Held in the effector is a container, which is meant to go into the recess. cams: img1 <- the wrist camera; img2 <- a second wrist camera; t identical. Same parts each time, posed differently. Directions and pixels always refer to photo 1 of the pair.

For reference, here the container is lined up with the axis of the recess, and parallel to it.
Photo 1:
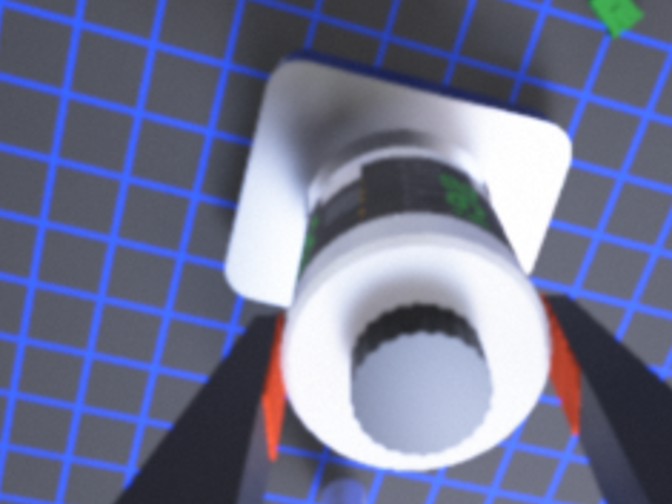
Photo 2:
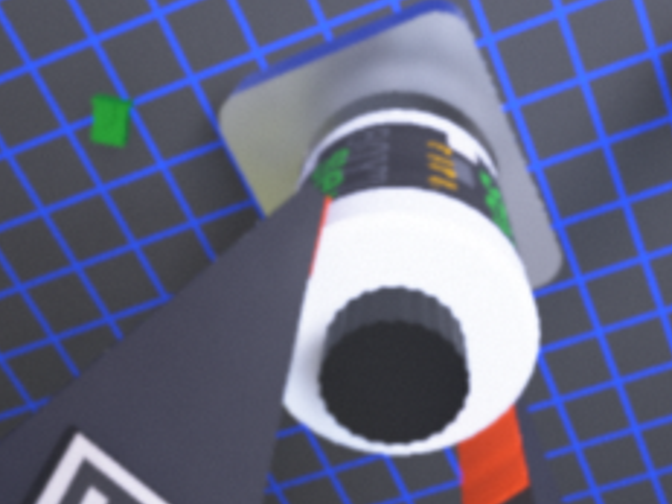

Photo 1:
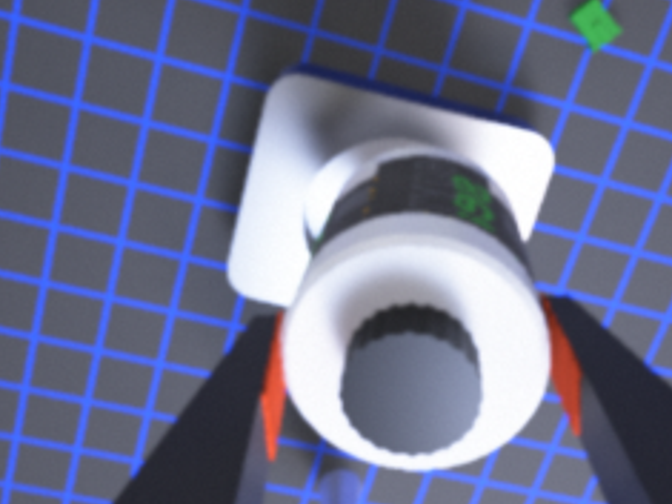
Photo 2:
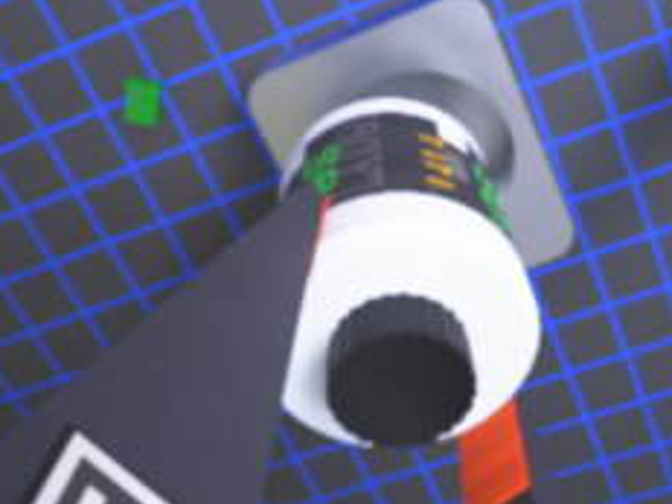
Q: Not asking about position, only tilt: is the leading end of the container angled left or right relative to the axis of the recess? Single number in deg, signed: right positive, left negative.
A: 6

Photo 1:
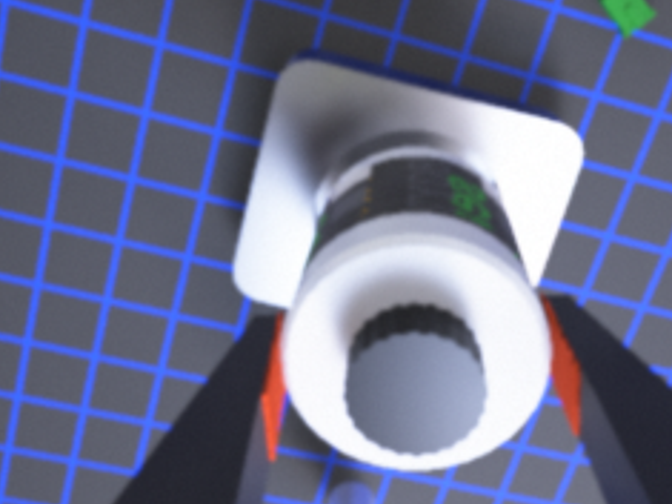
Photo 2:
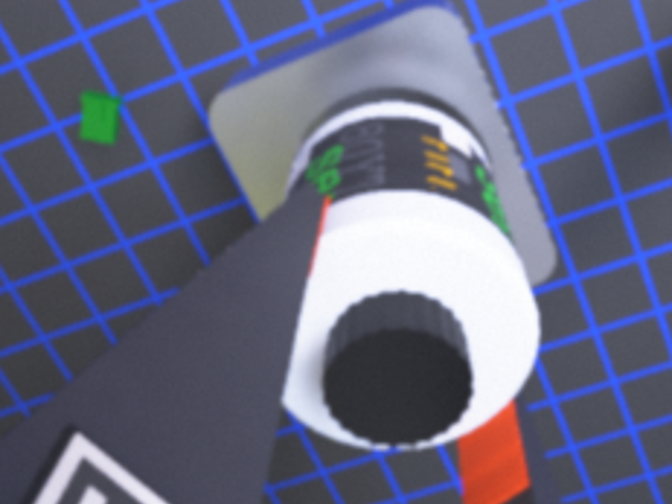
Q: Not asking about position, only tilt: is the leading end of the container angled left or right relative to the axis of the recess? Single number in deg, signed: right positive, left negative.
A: 4
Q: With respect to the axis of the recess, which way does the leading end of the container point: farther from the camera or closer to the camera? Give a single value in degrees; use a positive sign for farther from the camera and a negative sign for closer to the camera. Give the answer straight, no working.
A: 1

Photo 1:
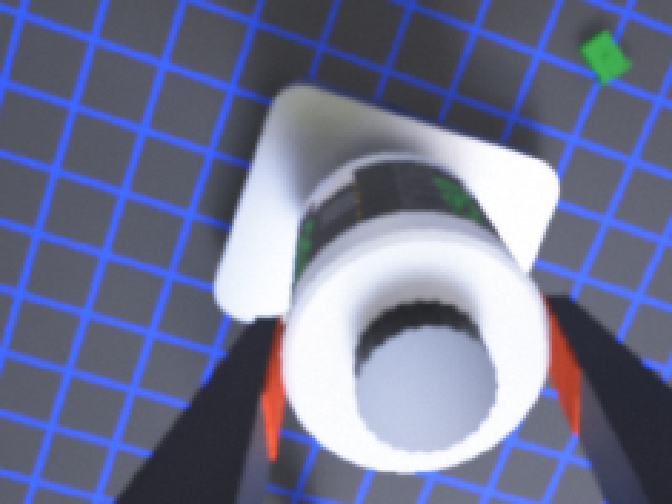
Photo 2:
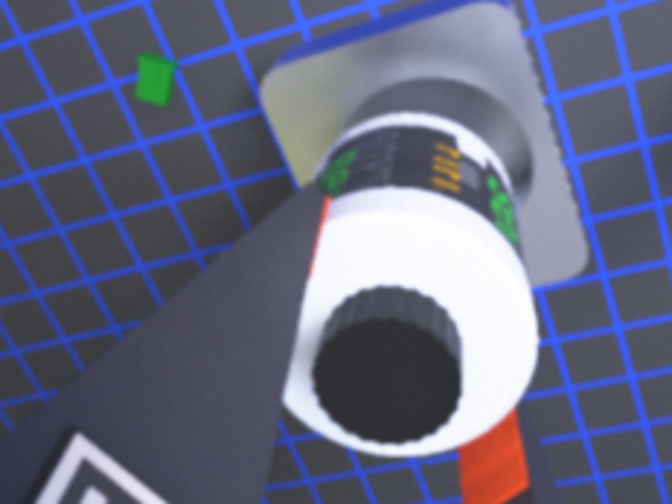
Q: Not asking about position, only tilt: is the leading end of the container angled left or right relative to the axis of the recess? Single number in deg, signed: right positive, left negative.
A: -3
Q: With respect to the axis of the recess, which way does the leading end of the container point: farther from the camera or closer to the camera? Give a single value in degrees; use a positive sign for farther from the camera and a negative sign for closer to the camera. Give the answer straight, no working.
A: -4
